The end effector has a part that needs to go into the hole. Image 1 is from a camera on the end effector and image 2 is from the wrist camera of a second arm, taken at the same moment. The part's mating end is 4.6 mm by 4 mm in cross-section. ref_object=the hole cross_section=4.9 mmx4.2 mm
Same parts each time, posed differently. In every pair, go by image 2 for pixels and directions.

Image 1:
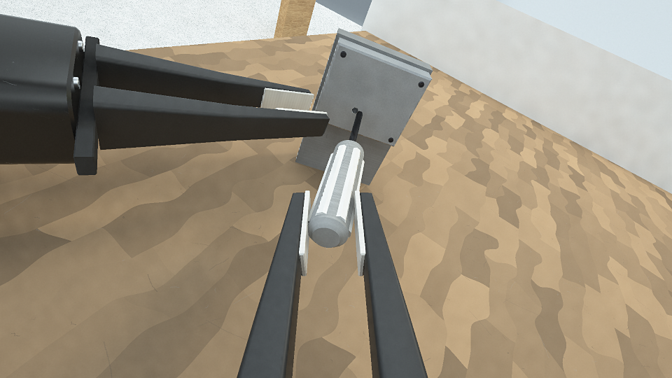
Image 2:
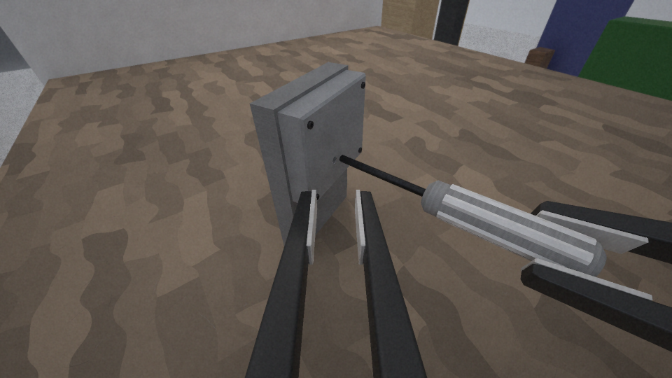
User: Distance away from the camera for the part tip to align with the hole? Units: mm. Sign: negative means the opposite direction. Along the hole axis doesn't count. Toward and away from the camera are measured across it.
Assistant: -3

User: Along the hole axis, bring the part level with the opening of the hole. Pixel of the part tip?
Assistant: (337, 156)

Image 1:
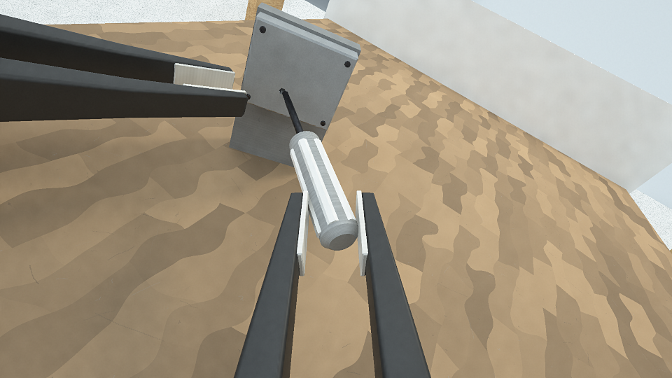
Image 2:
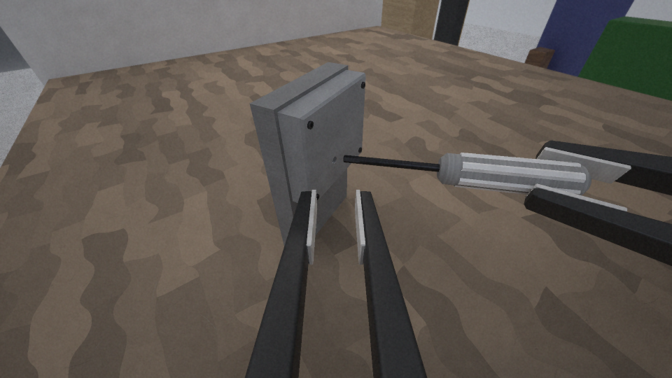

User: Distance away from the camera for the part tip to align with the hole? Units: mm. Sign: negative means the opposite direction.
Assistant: -1

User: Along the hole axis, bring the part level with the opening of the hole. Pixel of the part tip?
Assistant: (336, 156)

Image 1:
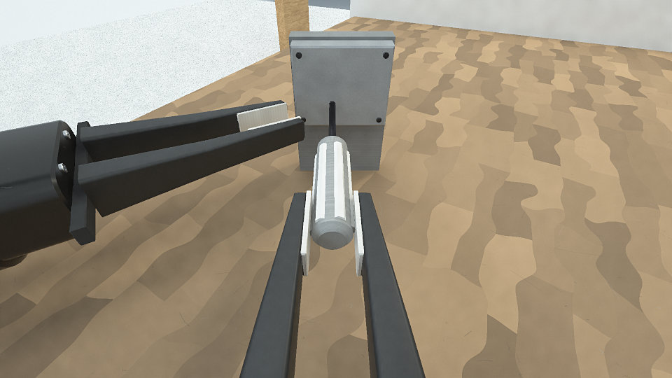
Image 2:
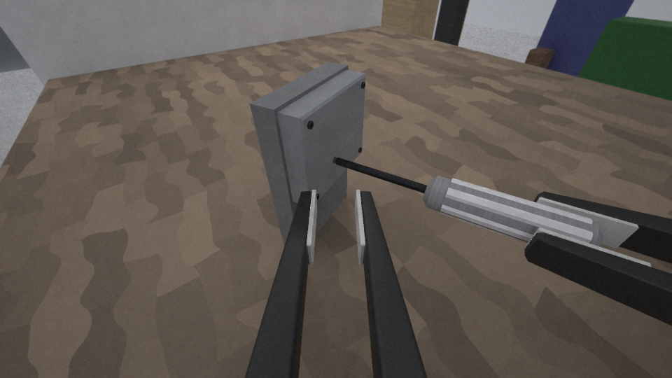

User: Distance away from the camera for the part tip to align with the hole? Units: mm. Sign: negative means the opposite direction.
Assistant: 0

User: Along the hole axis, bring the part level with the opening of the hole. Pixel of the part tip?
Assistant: (334, 160)

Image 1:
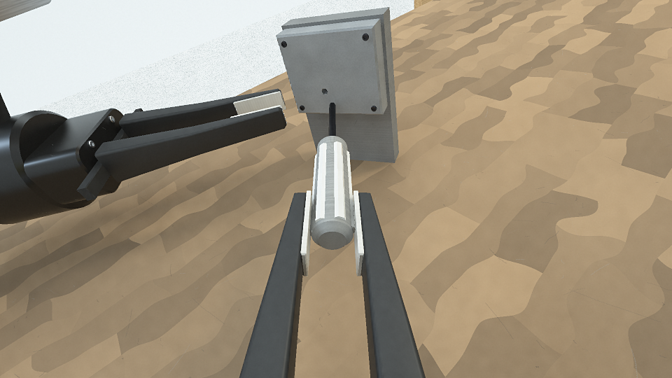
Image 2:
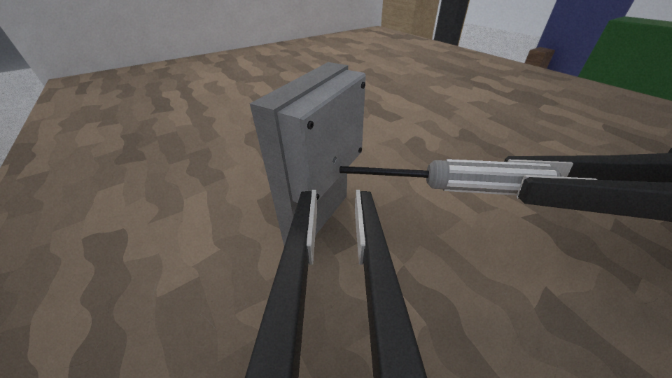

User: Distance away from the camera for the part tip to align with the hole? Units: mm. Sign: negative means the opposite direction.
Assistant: -10

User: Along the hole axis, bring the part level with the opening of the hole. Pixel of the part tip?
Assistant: (338, 169)

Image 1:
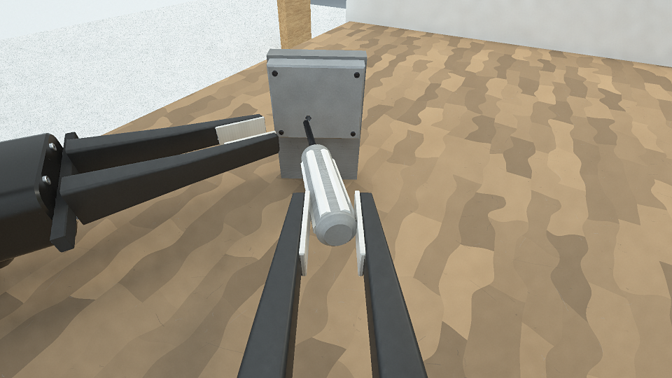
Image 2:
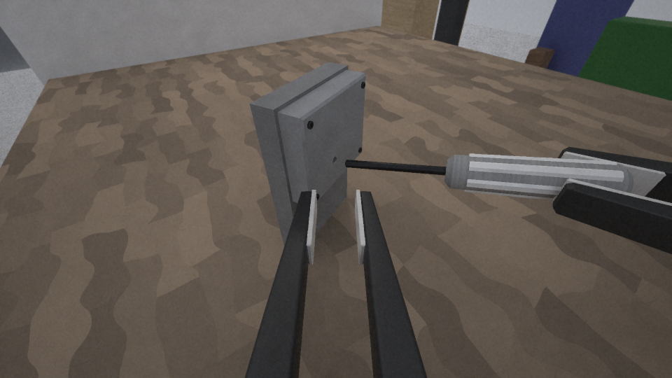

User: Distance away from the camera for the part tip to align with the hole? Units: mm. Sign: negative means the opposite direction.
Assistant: 1

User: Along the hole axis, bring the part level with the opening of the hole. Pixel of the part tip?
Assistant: (333, 159)

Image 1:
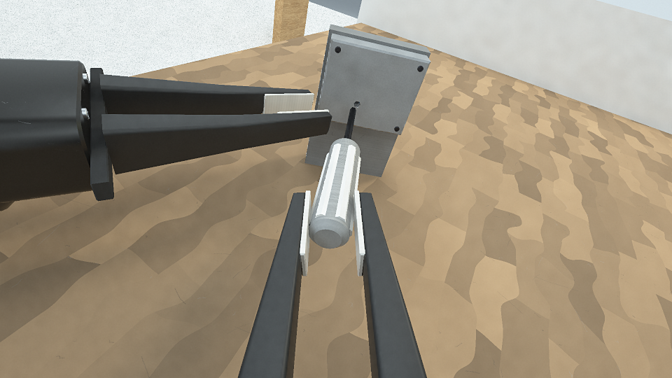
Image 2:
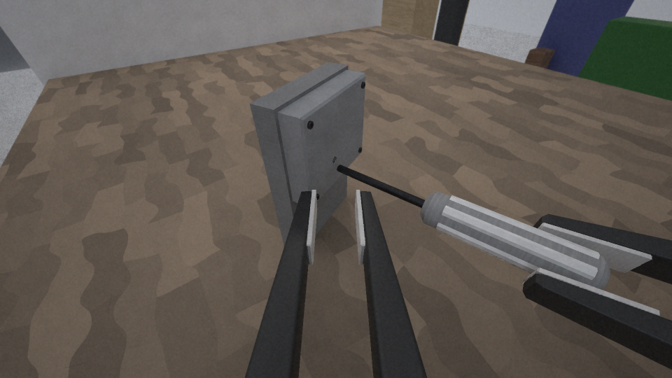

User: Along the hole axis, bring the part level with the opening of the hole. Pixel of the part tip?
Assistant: (332, 165)
